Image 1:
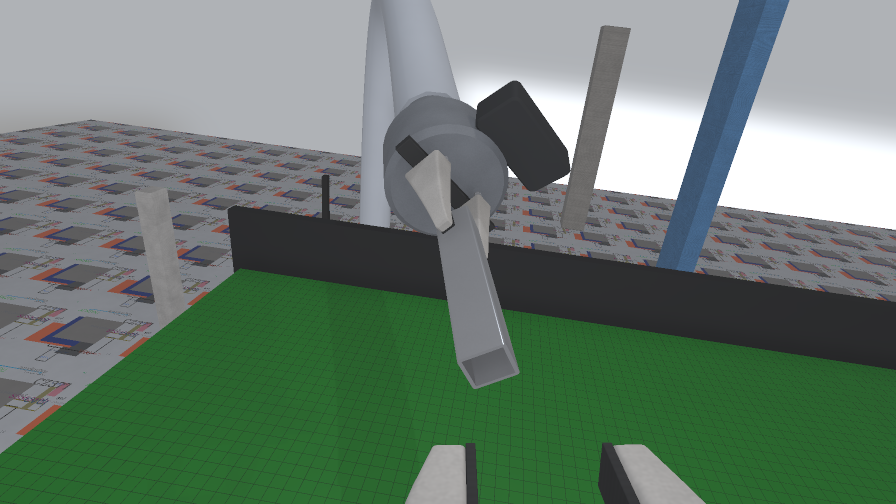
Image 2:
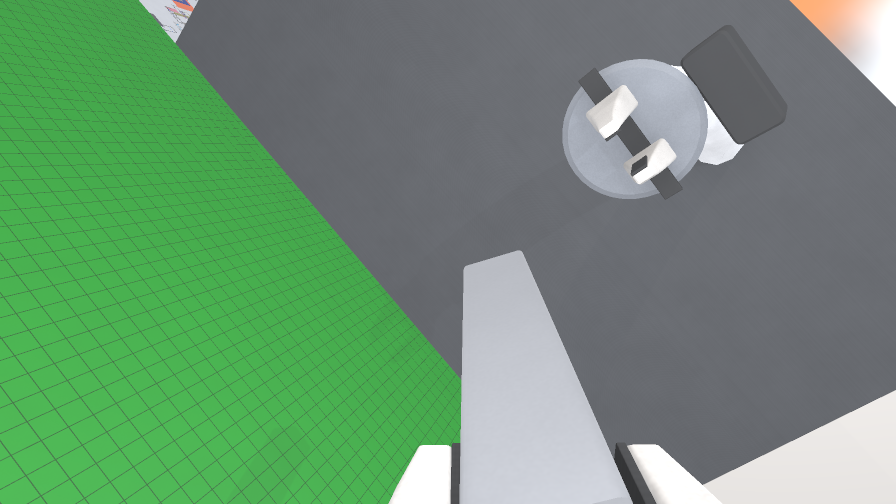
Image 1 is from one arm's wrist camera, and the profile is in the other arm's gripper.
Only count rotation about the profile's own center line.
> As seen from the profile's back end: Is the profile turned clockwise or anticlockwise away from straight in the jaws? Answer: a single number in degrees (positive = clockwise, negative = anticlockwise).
-18
